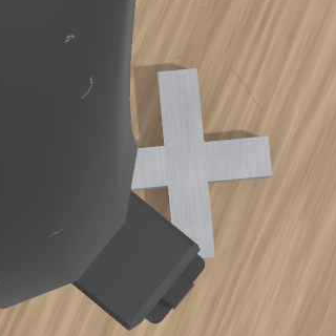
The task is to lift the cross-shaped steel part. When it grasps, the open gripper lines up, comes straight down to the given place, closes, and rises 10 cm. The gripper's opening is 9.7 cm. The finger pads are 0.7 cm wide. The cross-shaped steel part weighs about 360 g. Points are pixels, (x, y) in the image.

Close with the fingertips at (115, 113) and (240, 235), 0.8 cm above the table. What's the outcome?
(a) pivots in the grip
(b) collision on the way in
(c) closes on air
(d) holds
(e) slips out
d
